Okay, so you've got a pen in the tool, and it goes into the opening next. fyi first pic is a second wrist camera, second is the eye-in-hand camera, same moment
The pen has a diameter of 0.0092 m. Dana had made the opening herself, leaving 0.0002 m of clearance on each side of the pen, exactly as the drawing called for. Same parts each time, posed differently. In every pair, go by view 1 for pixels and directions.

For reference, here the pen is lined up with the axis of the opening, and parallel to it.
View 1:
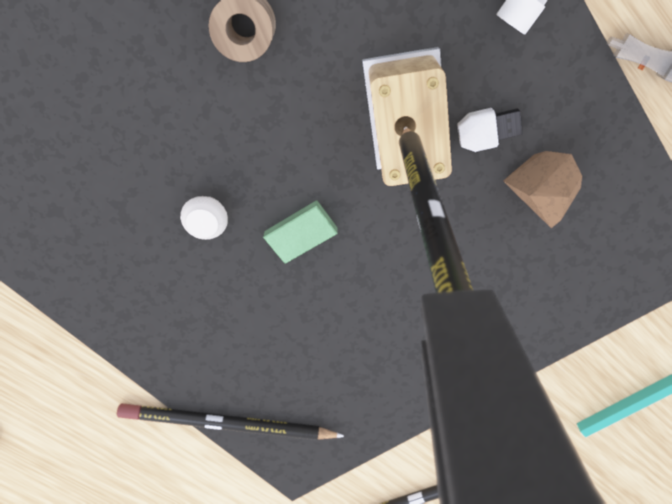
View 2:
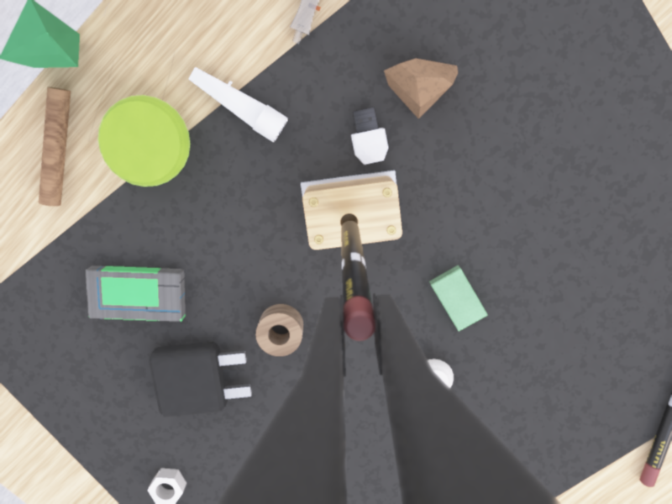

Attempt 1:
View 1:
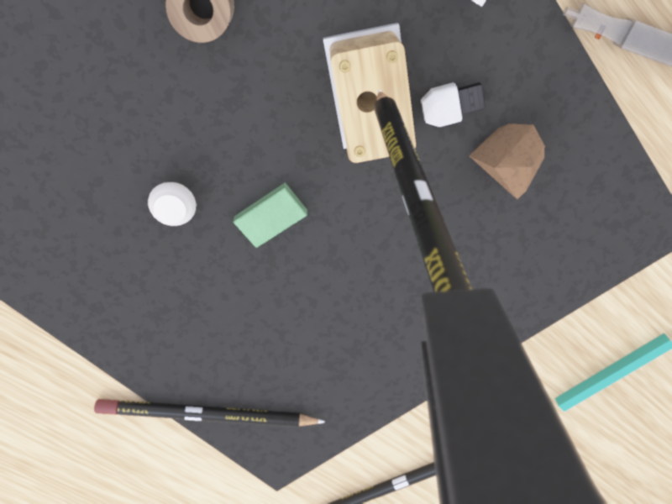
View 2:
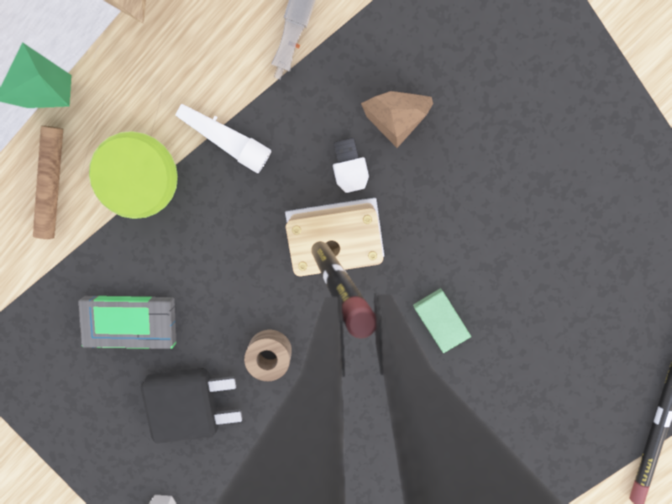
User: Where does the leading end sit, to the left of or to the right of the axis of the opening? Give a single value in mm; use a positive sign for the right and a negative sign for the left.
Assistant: 6.2

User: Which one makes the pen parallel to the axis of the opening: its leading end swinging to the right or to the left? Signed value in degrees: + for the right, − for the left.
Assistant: 0.2

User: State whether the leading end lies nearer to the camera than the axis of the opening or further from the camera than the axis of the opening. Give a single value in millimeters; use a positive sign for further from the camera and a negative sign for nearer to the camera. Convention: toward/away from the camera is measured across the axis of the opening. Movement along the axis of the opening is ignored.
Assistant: -5.9
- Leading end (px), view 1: (379, 90)
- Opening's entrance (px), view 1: (367, 102)
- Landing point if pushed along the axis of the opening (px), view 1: (376, 84)
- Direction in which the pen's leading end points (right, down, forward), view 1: [-0.09, -0.61, 0.79]

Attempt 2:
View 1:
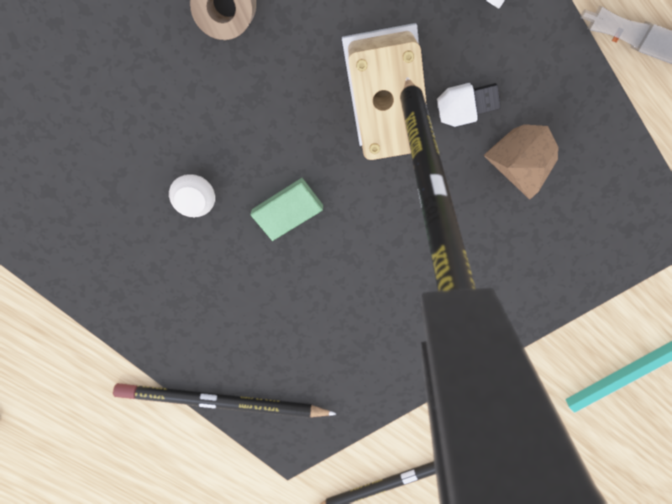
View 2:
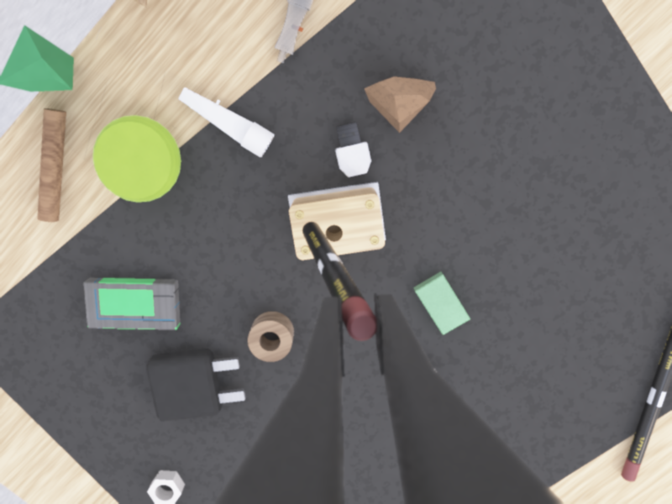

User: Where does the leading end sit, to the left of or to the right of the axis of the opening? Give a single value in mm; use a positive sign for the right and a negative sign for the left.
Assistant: 12.4

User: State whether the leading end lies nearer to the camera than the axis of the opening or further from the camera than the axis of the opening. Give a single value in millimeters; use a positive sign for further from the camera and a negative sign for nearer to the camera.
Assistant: -10.6
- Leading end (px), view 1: (407, 78)
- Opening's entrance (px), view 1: (383, 100)
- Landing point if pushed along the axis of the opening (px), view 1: (403, 68)
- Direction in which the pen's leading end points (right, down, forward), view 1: [-0.01, -0.64, 0.77]
